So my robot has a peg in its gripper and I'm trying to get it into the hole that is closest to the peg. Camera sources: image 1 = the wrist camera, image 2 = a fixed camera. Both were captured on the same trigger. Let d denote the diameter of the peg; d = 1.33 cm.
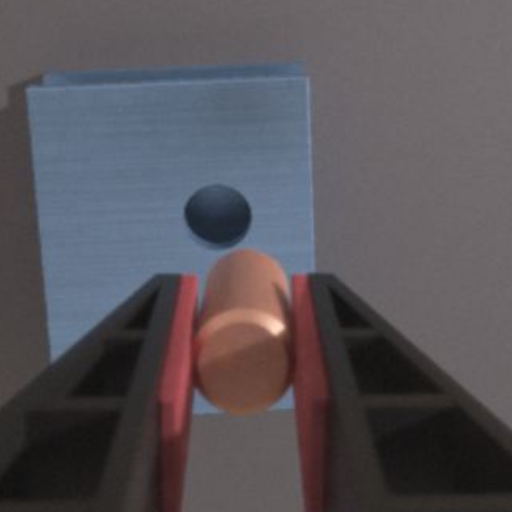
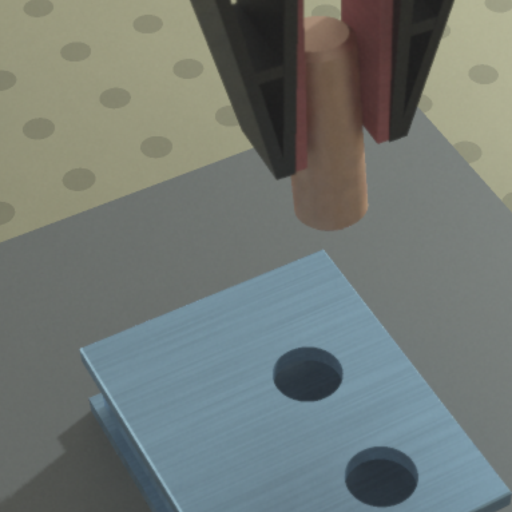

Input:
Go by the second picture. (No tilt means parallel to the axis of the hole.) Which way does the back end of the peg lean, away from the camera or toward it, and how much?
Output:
Away from the camera, 7 degrees.
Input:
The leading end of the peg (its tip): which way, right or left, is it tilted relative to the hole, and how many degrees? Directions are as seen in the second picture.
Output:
Right, 4°
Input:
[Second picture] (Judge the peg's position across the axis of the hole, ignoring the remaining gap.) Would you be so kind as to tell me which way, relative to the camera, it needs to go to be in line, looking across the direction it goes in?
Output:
Toward the camera
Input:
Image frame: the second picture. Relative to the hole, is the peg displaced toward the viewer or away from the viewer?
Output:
Away from the viewer
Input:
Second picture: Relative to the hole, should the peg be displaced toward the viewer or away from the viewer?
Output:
Toward the viewer
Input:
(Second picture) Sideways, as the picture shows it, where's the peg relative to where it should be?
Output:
Too far right
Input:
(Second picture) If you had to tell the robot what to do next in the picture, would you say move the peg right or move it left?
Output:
I'd say move it left.
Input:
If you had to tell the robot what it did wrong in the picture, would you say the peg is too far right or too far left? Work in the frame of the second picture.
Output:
I'd say it's too far right.
